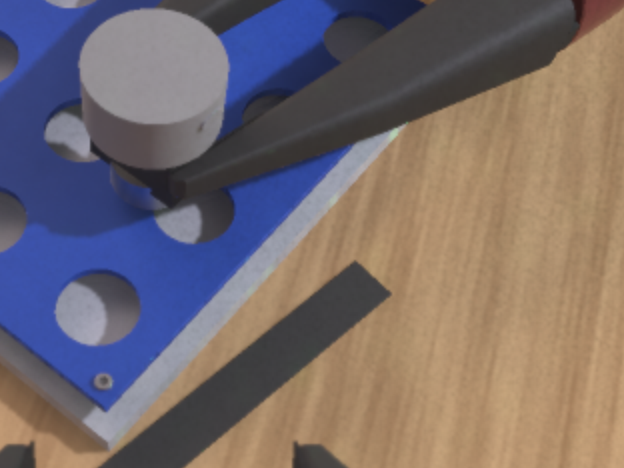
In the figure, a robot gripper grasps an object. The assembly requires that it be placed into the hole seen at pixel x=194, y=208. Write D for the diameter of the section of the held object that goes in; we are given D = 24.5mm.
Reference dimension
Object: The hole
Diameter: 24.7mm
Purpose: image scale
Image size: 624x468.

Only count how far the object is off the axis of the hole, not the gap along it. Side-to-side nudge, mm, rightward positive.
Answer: 13.5 mm
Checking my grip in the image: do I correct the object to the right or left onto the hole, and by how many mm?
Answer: Right, 13.5 mm
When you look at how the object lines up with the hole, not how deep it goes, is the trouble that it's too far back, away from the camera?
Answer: Yes
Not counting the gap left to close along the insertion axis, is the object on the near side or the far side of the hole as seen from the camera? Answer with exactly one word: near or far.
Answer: far
